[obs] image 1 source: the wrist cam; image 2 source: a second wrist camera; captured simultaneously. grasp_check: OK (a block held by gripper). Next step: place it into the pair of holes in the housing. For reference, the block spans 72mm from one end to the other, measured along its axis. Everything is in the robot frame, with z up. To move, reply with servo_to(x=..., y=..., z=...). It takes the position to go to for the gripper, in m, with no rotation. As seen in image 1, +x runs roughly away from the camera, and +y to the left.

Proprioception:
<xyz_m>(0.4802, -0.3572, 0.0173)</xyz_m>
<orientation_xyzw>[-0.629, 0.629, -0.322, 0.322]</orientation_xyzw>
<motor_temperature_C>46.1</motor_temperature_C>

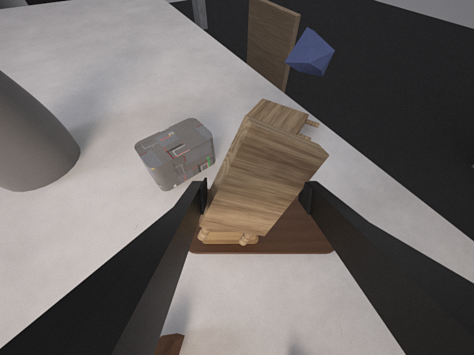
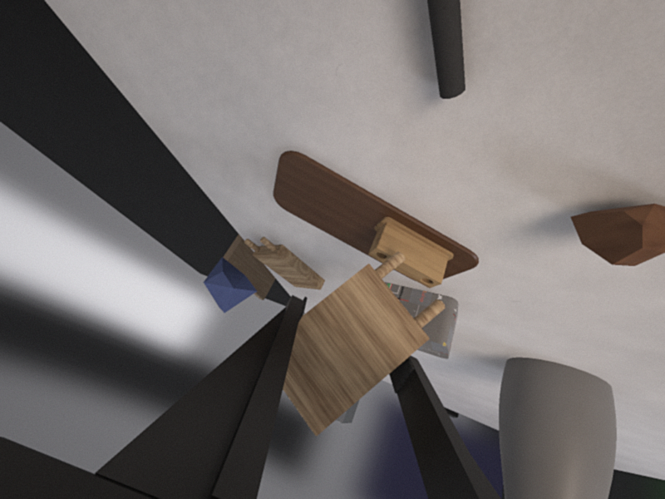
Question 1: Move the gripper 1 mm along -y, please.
servo_to(x=0.4802, y=-0.3582, z=0.0173)
